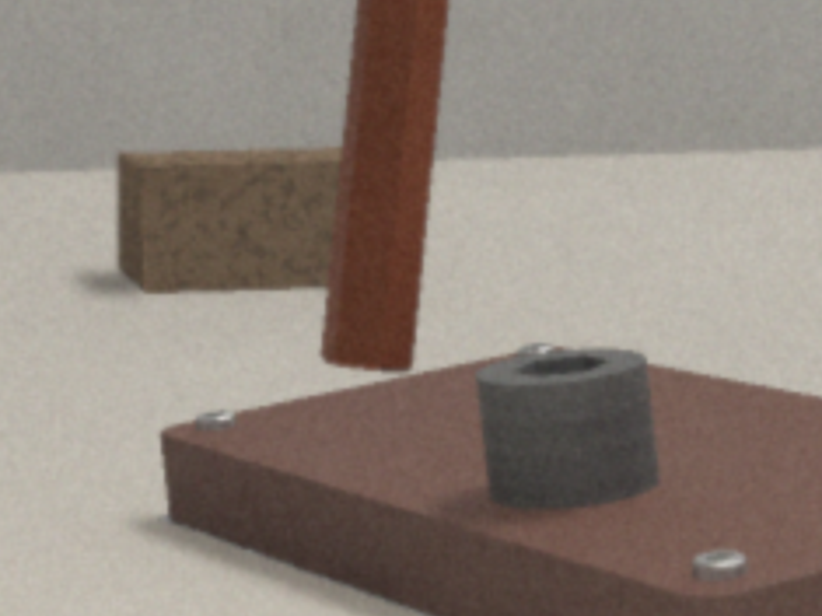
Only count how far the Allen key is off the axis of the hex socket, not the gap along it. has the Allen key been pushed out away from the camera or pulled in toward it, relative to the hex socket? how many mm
pulled in toward the camera, 8.9 mm
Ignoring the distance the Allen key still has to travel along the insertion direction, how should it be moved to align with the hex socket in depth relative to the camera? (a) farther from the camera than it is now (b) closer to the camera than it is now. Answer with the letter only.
a
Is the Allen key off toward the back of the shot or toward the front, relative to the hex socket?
Toward the front
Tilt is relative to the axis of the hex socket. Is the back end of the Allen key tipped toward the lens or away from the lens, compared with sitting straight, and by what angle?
Away from the lens, 7°
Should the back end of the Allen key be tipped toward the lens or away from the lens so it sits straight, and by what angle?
Toward the lens, 7°
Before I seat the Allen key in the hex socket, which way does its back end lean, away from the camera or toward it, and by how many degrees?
Away from the camera, by 7 degrees.
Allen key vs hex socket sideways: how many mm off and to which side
17.3 mm, left
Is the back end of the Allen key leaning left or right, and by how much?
Right, 12°
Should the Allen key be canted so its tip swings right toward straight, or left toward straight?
Right
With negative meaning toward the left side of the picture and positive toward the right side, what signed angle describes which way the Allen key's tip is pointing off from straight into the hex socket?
-12°
